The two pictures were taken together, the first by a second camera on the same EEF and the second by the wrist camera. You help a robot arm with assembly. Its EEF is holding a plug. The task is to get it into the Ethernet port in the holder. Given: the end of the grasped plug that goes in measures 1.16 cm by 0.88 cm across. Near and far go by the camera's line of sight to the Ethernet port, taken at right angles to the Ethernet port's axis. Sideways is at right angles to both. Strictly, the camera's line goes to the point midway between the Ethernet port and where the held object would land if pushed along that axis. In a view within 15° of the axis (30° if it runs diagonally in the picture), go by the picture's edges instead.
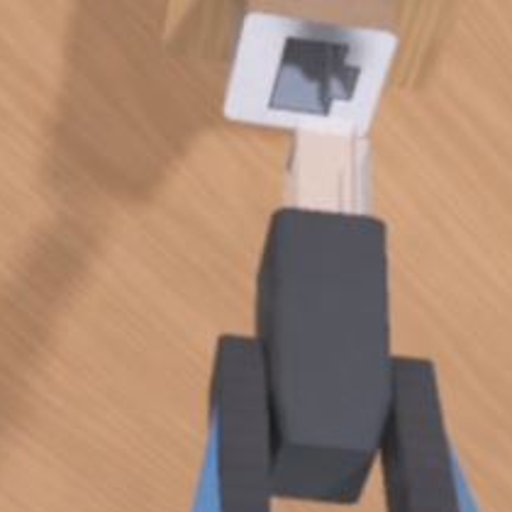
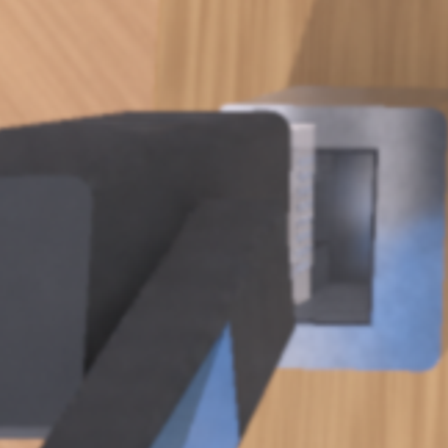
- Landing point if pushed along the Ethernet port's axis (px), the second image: (299, 194)
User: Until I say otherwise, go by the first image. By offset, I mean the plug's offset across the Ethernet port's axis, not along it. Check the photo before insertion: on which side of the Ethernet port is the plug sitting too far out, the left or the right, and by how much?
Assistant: The right, 2 mm
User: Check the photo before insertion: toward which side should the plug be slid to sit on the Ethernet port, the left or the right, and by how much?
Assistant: The left, 2 mm
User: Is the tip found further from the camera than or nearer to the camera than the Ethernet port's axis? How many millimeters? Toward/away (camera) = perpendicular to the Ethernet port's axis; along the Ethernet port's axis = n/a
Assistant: 3 mm further
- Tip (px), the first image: (318, 146)
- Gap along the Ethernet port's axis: 8 mm
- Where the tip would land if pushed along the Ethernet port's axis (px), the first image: (319, 95)
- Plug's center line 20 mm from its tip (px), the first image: (319, 284)
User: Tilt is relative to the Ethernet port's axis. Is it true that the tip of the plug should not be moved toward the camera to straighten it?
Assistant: Yes
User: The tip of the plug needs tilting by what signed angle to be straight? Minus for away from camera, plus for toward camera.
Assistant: -2°
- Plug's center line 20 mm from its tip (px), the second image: (165, 243)
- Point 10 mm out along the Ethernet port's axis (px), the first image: (306, 138)
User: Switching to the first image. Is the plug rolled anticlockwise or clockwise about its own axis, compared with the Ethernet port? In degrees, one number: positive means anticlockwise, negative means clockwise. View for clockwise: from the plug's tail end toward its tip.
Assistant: 1
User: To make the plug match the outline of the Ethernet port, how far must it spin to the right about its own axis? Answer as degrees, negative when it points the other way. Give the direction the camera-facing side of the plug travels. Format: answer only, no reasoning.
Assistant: 1
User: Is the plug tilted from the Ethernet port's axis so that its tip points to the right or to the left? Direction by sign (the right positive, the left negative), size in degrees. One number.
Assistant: -1
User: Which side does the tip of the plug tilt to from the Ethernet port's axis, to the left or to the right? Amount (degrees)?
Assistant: 1° left
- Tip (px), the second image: (267, 210)
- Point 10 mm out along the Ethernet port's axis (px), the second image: (287, 258)
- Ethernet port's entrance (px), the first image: (307, 77)
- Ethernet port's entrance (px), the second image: (325, 235)
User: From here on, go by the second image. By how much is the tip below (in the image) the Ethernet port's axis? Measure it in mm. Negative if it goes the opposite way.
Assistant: -4
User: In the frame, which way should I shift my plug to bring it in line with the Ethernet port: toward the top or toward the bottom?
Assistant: bottom
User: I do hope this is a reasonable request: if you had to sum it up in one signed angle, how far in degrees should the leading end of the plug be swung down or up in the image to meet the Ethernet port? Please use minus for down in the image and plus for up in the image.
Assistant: +3°
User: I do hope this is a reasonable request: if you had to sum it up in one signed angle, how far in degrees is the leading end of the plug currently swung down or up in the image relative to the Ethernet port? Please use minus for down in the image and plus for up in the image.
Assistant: -3°
